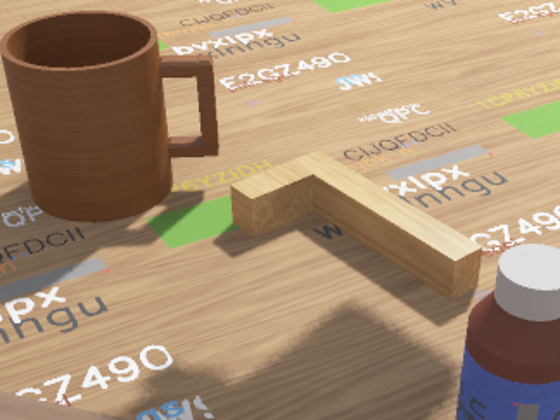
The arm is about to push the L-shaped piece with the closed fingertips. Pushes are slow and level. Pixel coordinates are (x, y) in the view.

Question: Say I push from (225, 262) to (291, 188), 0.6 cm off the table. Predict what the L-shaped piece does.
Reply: It slides, and turns clockwise by about 35° (seen from above).
